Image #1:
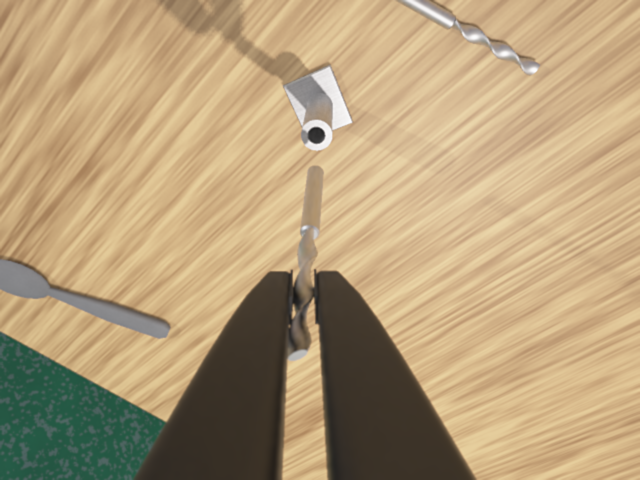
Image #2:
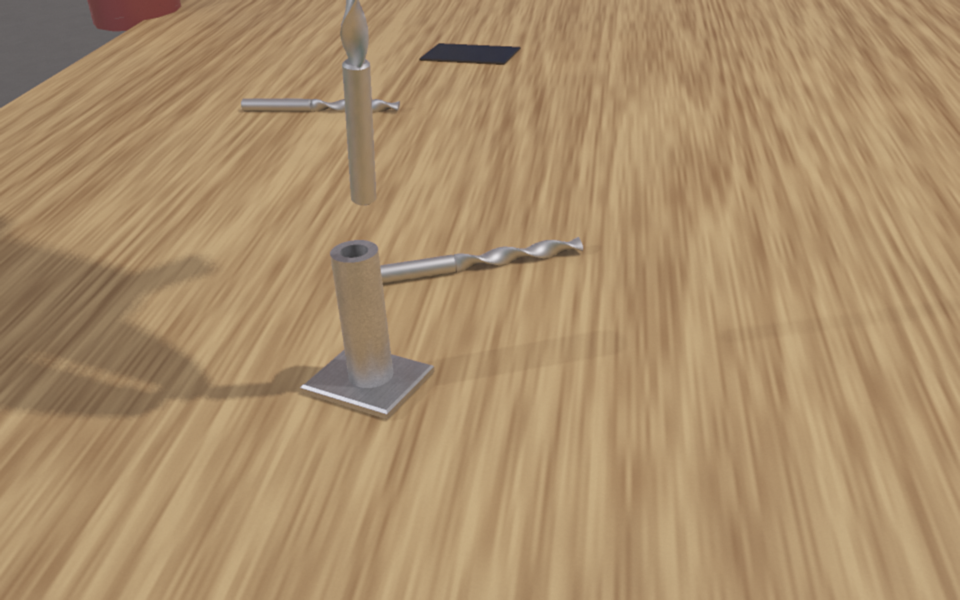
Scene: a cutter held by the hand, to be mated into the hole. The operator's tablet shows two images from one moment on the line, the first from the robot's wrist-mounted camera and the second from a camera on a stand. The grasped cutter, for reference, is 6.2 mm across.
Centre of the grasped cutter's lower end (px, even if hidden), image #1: (315, 171)
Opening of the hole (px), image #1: (316, 135)
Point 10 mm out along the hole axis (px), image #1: (315, 144)
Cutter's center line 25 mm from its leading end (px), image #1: (311, 213)
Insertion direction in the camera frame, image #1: [0.03, -0.54, 0.84]
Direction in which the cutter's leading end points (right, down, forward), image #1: [0.04, -0.66, 0.75]
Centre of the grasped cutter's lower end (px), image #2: (363, 200)
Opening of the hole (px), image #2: (354, 251)
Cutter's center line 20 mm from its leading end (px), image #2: (359, 125)
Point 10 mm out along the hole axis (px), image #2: (349, 215)
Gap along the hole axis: 16.7 mm
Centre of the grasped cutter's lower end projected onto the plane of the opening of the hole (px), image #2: (371, 261)
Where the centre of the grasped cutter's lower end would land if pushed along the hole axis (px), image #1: (317, 153)

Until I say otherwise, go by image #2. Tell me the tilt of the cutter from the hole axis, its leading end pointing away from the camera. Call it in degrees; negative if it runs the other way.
+7

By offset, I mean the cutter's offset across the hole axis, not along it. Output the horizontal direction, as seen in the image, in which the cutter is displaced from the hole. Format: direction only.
right

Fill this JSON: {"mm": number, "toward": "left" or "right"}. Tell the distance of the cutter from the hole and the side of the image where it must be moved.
{"mm": 4.0, "toward": "left"}

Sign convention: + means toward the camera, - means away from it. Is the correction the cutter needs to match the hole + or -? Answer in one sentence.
The correction is -.

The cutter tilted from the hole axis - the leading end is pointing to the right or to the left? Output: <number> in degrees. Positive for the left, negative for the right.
+3

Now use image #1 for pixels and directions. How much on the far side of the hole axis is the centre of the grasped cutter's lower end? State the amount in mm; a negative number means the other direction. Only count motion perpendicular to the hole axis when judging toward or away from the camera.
+7.6

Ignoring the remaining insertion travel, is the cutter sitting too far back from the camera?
Yes.
